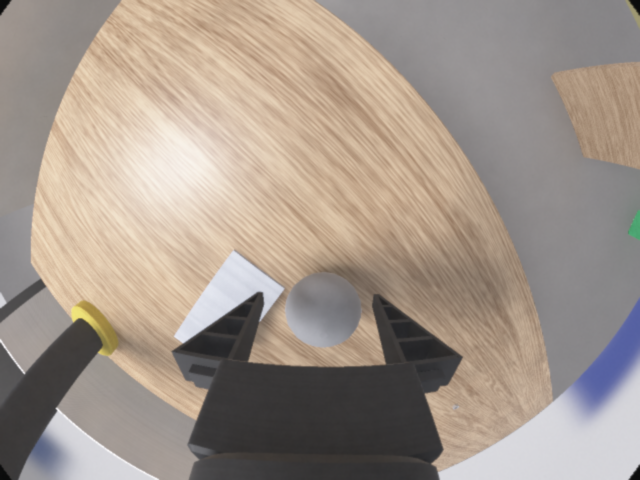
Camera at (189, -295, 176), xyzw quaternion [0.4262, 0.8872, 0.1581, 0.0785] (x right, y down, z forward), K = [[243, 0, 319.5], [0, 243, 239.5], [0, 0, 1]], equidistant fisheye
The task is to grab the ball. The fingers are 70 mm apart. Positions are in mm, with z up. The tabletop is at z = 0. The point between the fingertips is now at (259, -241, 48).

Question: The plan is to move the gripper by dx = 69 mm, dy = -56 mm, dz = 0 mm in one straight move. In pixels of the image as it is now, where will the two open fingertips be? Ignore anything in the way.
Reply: (162, 310) and (243, 320)

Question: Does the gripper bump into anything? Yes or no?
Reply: Yes

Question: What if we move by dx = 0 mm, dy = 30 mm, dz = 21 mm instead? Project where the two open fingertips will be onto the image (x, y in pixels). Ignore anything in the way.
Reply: (299, 343) and (410, 340)

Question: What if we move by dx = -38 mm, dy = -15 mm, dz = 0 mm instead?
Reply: (278, 240) and (399, 243)

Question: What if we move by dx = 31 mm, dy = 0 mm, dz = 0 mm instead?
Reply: (241, 324) and (341, 329)

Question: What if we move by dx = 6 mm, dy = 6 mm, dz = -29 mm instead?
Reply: (274, 286) and (365, 287)
